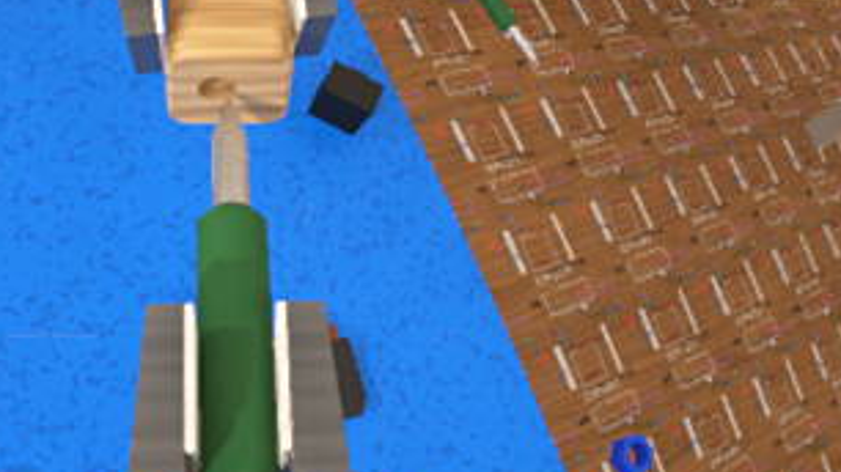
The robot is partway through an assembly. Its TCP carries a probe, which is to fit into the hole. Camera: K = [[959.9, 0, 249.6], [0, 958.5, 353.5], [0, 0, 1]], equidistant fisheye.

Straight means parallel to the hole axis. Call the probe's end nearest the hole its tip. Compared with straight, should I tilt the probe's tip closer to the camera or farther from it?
Closer to the camera.
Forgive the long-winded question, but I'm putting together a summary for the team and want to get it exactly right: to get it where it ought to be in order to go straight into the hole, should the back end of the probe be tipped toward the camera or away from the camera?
Away
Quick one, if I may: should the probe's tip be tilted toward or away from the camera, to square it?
Toward
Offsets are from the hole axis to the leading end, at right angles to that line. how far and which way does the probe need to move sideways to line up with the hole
2 mm left
